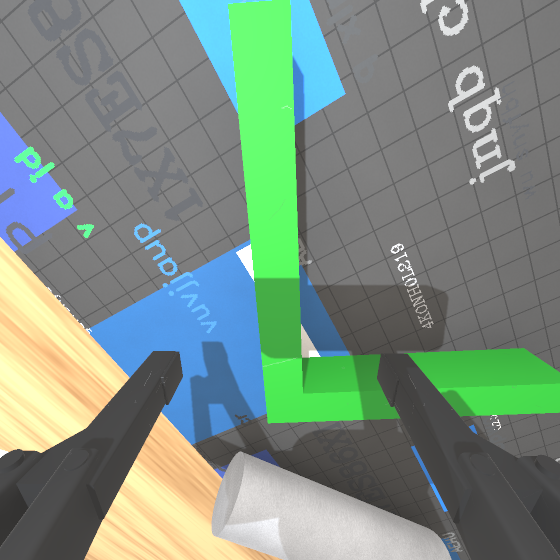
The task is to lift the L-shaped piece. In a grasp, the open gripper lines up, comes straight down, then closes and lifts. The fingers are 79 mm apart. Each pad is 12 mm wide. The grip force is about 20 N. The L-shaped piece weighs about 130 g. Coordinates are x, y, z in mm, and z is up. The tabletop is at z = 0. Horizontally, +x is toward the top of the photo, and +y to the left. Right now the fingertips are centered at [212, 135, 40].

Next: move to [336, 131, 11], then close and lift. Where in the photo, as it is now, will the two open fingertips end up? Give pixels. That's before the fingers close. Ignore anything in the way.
[176, 6] and [407, 7]

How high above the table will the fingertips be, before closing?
11 mm

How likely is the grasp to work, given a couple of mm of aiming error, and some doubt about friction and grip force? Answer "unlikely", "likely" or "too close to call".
too close to call

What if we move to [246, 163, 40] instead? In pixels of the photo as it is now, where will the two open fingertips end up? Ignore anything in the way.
[87, 283] and [309, 285]

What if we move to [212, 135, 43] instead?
[178, 369] and [381, 371]

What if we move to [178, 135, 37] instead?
[193, 421] and [366, 423]

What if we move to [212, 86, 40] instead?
[302, 364] and [500, 366]
